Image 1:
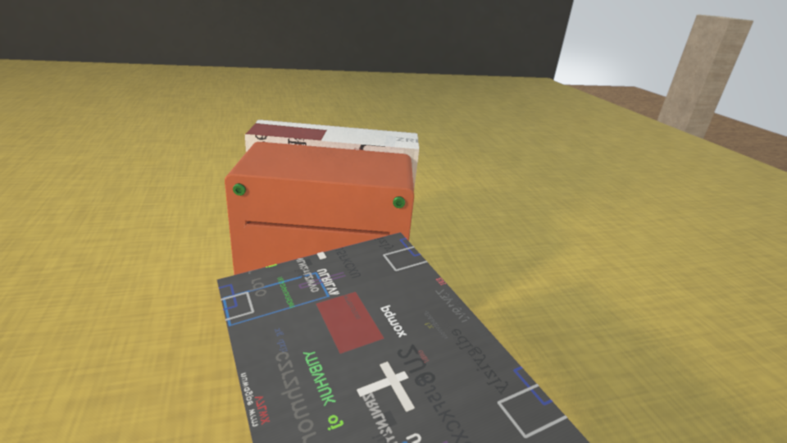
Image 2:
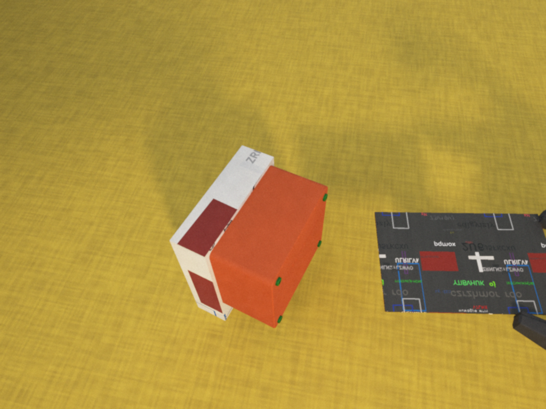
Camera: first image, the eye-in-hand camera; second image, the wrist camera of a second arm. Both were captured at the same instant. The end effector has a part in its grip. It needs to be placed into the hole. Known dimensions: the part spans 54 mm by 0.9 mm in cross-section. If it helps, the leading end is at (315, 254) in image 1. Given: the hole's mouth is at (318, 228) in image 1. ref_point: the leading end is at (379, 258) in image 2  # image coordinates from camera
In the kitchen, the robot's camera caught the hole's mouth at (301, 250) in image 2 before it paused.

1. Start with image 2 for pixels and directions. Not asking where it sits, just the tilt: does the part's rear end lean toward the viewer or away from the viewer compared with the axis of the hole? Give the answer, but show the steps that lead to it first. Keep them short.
If it were straight, the part would be seen about 89° from end-on
It's seen about 102° from end-on
Its rear end leans 102 - 89 = 13° away from the viewer, so its leading end points toward the viewer
So: Away

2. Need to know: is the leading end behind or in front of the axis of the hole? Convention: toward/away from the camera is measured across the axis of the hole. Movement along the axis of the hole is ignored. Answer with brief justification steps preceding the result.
Image 2: leading end at (379, 258), hole at (301, 250)
Image 1: leading end at (315, 254), hole at (318, 228)
Let g be the gap along the axis, d the offset away from image 2's camera, and s the offset downward in image 2
s ≈ -11.9 mm
In image 2 it looks 38.0 mm out along the axis: 0.98 g + 0.19 d = 38.0
In image 1 it looks 1.3 mm across the axis (right is positive): 0.69 d - 0.73 s = 1.3
Solving: g = 40.9 mm, d = -10.7 mm
So: In front

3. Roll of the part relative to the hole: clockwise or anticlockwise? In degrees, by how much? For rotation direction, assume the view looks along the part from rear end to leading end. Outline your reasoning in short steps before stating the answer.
Across its leading end, its midline runs from (374, 214) to (384, 308)
Matched to the hole, that would run from (373, 217) to (385, 306)
So it's rolled about 6° anticlockwise
So: Anticlockwise, 6°

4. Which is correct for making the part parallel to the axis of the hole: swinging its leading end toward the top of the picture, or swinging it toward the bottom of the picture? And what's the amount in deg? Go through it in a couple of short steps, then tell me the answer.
Leading end at (379, 258)
50 mm back along its center line: (479, 260)
If it were straight, that would be at (481, 300)
The difference has a component of 38.5 px toward the top of the picture
At about 2.05 px/mm, that's 38.5 / 2.05 = 18.8 mm
Its rear end leans asin(18.8 / 50) = 22° that way, so its leading end points toward the bottom of the picture
So: Up, 22°
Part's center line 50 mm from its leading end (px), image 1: (388, 386)
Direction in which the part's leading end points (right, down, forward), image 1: [-0.43, -0.47, 0.77]
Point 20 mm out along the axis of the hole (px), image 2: (334, 264)
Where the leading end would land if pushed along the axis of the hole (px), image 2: (306, 228)
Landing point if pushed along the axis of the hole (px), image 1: (333, 193)

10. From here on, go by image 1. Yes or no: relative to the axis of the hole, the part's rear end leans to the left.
No
